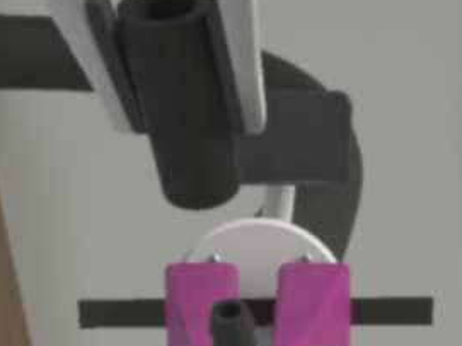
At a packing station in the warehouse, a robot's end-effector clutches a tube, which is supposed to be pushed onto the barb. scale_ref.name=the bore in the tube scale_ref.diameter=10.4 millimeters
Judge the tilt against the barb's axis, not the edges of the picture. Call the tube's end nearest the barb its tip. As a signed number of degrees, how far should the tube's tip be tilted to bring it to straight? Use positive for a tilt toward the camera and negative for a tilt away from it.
+3°

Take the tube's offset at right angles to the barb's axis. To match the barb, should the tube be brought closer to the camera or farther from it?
Closer

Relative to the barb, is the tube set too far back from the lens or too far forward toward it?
Too far back from the lens, 4.0 mm.

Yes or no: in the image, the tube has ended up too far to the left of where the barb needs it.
Yes

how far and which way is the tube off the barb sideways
1.3 mm left

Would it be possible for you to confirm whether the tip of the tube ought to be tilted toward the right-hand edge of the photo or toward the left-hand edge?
It ought to be tilted toward the left-hand edge.

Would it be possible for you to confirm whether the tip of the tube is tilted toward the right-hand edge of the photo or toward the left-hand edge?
It is tilted toward the right-hand edge.
